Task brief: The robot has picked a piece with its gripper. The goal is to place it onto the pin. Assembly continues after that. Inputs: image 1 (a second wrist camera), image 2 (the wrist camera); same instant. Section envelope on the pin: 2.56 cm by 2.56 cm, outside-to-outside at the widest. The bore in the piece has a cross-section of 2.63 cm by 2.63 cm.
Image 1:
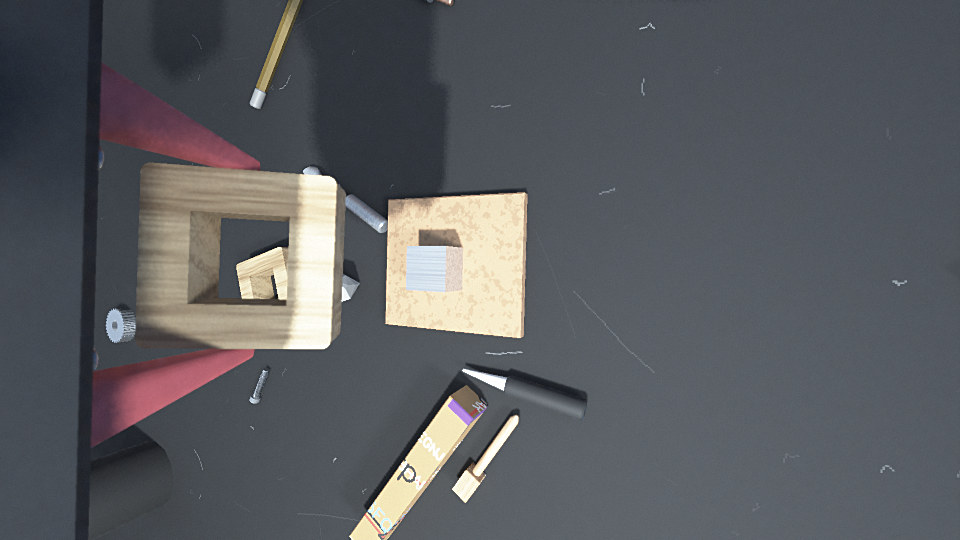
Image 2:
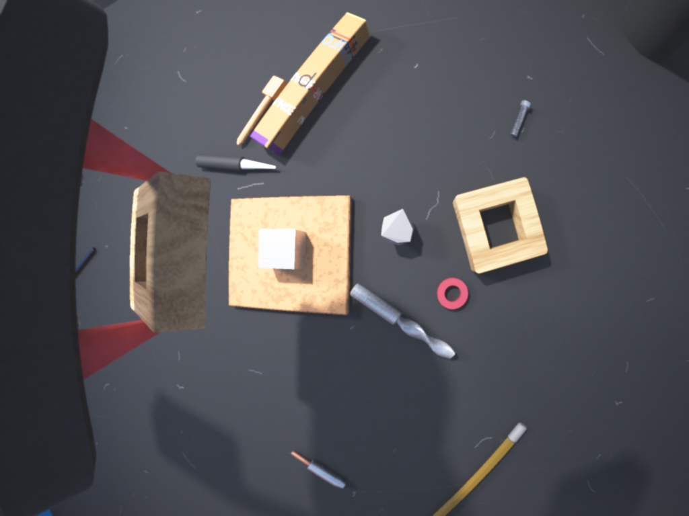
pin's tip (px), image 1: (425, 268)
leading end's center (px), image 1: (262, 259)
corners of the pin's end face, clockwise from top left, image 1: (406, 245), (446, 245), (444, 292), (405, 290)
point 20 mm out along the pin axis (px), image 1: (405, 268)
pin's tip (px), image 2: (276, 248)
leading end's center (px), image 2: (184, 251)
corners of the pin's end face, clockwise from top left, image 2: (259, 229), (295, 229), (294, 269), (258, 267)
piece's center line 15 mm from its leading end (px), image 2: (148, 250)
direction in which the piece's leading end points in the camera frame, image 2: [0.72, 0.02, 0.69]
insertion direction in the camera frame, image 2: [0.21, 0.00, 0.98]
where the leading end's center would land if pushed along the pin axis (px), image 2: (279, 253)
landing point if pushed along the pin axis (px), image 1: (421, 263)
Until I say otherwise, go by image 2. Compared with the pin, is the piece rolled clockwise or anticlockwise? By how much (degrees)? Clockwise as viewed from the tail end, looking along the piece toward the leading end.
clockwise, 1.1°
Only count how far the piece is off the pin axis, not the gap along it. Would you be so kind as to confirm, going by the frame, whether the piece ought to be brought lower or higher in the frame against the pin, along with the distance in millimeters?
Higher, 3 mm
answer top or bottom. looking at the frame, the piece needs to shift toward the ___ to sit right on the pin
top
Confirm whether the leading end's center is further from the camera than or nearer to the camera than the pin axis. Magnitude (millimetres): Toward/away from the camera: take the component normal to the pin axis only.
nearer, 3 mm
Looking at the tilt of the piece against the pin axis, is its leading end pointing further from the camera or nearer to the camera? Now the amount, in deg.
nearer, 33.9°
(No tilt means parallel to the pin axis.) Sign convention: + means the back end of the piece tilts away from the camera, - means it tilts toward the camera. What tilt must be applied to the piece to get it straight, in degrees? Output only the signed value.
-33.9
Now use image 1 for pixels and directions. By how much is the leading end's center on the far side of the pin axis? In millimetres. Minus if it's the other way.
2
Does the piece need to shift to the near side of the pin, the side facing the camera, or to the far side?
near
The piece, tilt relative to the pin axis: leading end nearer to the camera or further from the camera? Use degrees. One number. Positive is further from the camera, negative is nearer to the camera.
33.9
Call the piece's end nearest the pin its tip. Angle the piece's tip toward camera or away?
toward
